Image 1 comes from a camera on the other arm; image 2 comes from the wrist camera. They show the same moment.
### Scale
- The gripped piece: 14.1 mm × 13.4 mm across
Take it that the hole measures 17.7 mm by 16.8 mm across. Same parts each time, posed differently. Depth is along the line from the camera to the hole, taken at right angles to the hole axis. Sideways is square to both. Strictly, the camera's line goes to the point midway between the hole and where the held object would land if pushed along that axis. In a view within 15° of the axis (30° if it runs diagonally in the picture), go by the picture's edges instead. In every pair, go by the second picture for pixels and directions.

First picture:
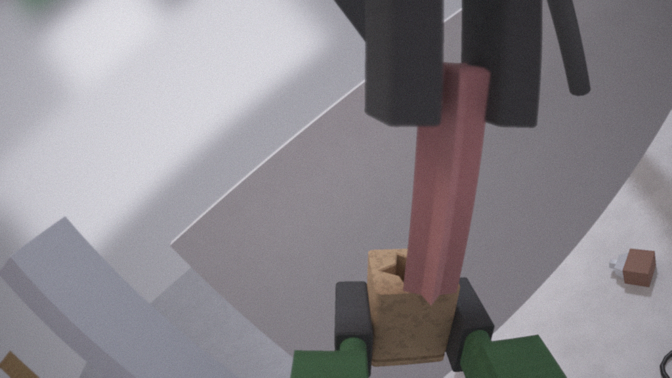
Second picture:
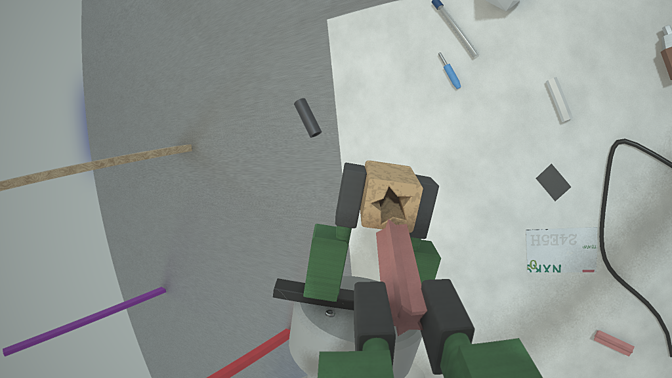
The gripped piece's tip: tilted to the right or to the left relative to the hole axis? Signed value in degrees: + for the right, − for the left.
2
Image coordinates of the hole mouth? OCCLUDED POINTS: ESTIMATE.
(391, 206)
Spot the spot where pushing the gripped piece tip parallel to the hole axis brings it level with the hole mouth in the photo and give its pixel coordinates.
(392, 230)

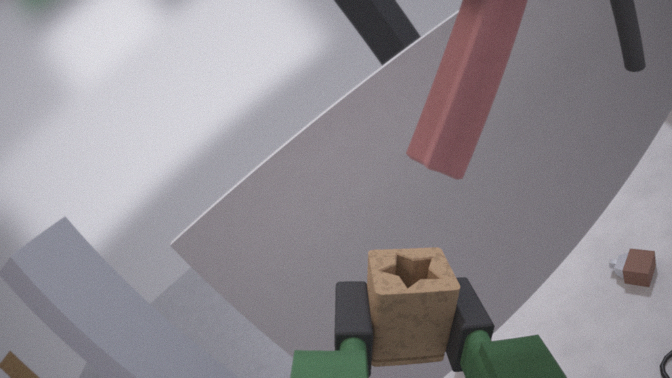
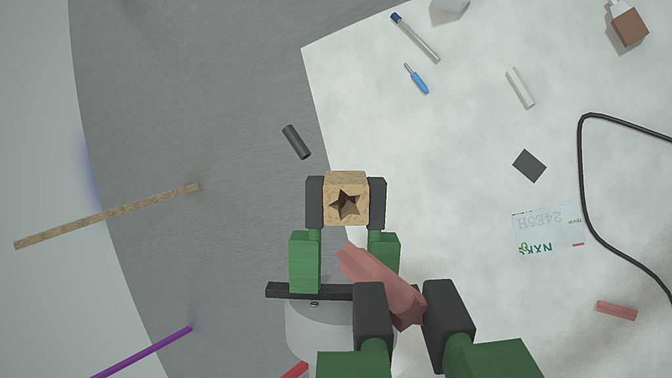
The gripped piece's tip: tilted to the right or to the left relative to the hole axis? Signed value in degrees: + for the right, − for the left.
-20
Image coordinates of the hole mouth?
(346, 205)
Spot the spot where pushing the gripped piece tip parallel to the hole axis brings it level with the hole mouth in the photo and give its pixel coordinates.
(346, 225)

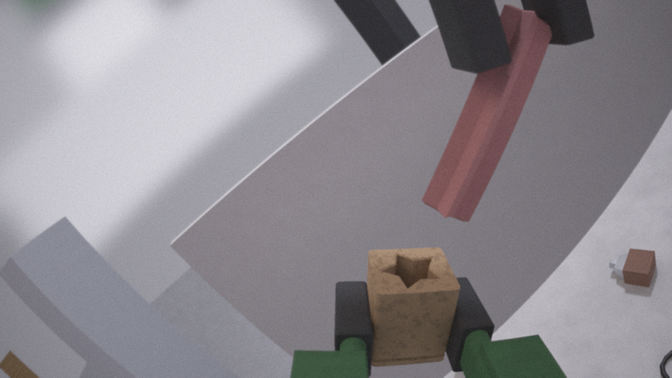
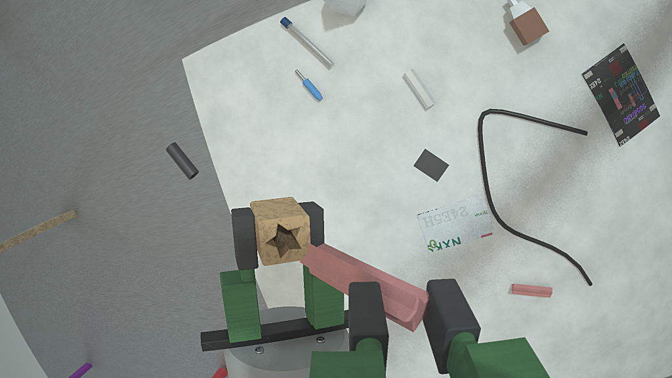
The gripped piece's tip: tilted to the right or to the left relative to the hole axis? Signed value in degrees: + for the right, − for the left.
-19
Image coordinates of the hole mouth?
(285, 240)
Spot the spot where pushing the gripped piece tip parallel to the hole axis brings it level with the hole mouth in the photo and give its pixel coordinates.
(301, 239)

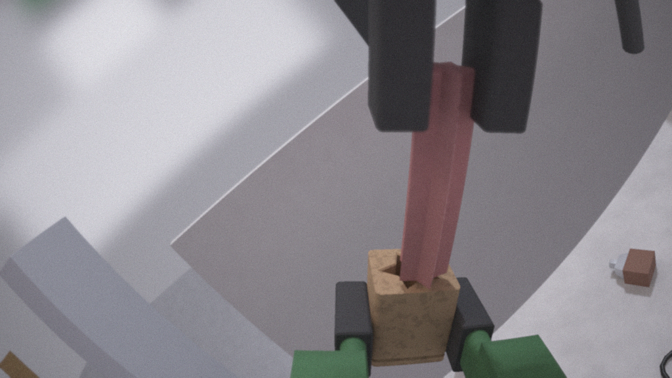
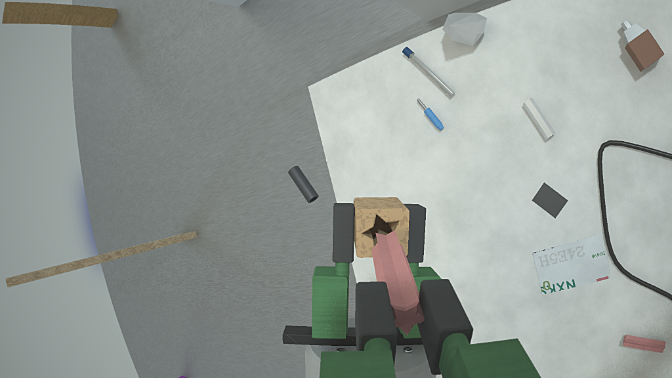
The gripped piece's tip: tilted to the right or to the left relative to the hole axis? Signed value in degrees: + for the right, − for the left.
4
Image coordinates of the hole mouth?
(382, 233)
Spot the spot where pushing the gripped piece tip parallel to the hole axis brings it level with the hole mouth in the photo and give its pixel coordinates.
(386, 242)

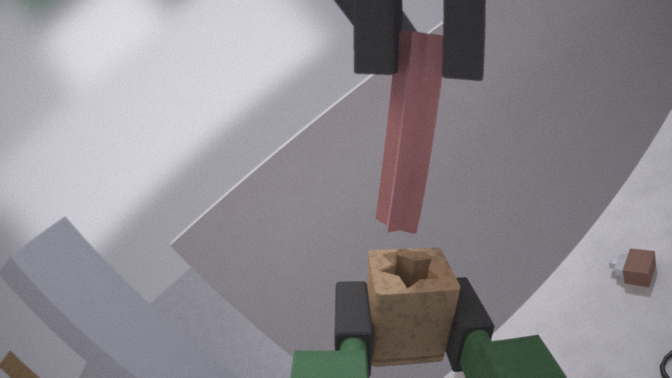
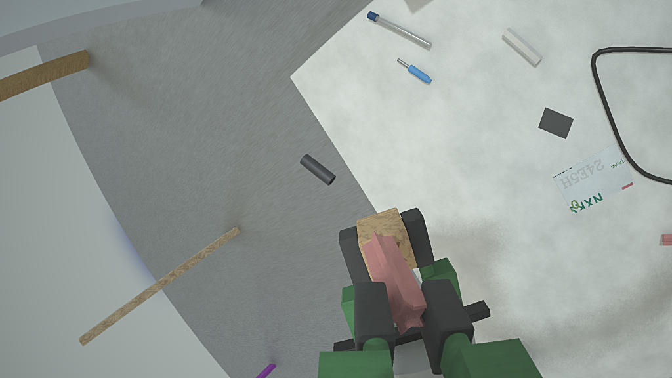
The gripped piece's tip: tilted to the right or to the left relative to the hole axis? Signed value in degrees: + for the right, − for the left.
-5
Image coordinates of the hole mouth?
(388, 255)
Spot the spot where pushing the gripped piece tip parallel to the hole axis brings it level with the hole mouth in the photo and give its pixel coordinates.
(376, 236)
